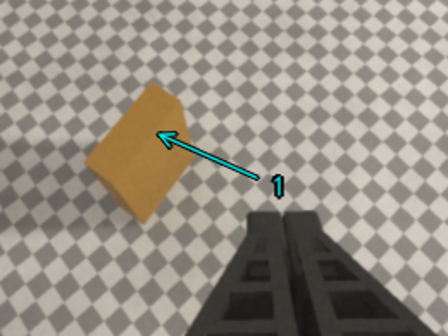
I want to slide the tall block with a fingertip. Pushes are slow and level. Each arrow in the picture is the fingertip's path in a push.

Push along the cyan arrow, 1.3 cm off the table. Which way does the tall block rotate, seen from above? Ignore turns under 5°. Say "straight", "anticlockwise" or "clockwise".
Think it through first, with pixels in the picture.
The push goes from (257, 177) to (159, 134).
In the picture, it goes mostly left.
The center of mass is at (147, 159). Projected to the push's height, it's at (155, 175).
The push's line passes above the center of mass.
Pushing left, above the center of mass, turns it counterclockwise.
Answer: anticlockwise
